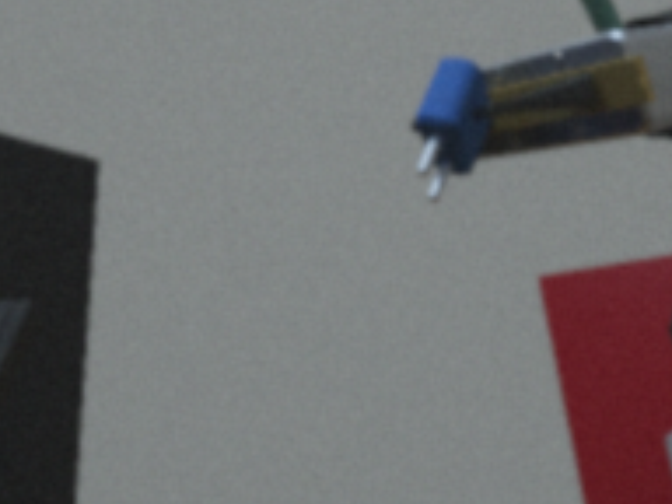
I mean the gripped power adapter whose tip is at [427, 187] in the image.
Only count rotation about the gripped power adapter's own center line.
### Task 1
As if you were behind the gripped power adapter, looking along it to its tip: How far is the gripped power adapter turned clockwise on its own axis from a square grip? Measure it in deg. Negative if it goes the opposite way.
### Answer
-31.6
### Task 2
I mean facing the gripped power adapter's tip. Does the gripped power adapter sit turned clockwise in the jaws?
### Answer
yes
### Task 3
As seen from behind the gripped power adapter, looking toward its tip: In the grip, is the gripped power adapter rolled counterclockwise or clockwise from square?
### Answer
counterclockwise
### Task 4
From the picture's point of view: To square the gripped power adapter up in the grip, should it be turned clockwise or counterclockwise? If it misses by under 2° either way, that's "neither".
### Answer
counterclockwise
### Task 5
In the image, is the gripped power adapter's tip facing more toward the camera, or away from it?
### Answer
toward
